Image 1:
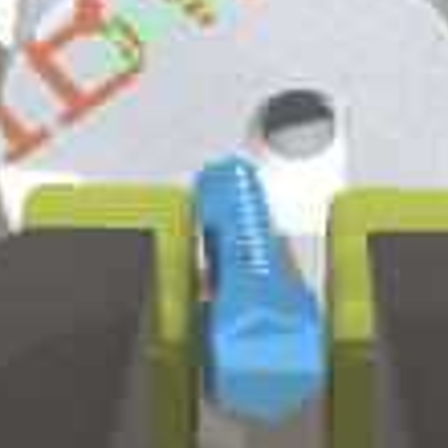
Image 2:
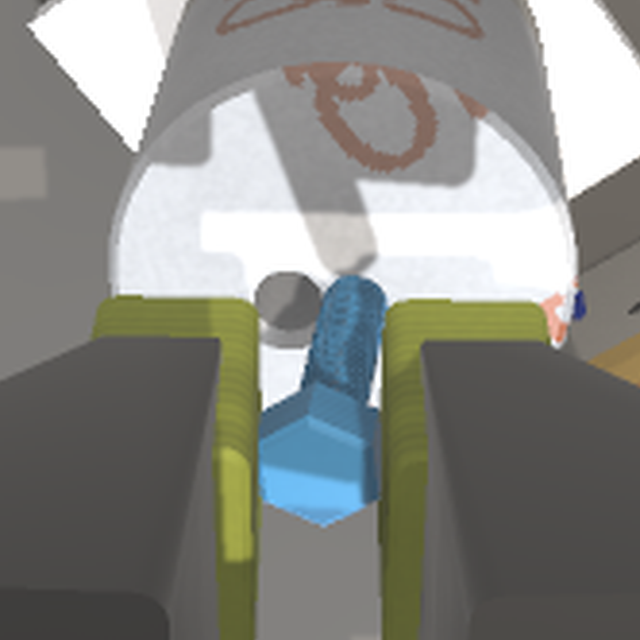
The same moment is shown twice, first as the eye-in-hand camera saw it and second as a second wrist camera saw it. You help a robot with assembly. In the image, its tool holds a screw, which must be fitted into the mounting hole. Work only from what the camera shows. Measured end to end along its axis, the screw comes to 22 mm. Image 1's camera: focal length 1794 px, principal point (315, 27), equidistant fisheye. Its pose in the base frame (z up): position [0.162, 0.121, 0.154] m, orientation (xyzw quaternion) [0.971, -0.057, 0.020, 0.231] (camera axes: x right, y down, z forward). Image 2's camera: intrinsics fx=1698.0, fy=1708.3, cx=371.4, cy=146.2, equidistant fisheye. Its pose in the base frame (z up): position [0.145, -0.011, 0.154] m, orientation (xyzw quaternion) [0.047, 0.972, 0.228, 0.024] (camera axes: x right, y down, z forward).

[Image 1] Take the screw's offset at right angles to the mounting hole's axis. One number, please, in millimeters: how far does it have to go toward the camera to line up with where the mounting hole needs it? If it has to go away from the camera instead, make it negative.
+2 mm
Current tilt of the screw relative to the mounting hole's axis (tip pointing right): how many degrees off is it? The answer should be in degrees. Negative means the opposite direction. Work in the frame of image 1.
-5
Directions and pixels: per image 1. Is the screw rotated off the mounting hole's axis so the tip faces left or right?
Left
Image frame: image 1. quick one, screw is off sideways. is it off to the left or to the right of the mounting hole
to the left
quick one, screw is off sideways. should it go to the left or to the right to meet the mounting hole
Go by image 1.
to the right
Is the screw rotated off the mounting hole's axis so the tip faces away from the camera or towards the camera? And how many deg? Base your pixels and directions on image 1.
0 degrees
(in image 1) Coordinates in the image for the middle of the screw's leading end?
(226, 185)
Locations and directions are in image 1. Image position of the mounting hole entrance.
(300, 135)
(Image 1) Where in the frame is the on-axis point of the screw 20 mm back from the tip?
(262, 354)
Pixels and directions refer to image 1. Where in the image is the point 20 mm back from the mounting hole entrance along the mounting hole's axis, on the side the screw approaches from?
(318, 296)
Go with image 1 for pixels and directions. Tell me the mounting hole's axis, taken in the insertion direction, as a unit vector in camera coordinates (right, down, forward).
[-0.07, -0.45, 0.89]
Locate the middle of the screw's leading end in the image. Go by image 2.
(356, 302)
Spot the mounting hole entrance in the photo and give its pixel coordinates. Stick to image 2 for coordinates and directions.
(287, 308)
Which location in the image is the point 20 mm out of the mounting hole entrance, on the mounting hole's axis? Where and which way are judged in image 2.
(267, 466)
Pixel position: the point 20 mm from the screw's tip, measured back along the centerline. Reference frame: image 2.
(318, 462)
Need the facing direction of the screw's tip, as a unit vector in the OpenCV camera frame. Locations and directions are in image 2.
[0.11, -0.44, 0.89]
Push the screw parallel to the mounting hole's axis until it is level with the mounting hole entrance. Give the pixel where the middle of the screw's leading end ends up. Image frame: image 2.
(357, 283)
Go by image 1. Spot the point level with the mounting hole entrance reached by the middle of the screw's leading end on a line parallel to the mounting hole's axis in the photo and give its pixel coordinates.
(225, 165)
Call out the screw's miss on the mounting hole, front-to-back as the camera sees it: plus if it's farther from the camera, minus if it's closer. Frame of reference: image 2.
-3 mm
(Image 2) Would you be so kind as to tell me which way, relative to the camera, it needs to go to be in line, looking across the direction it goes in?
Away from the camera
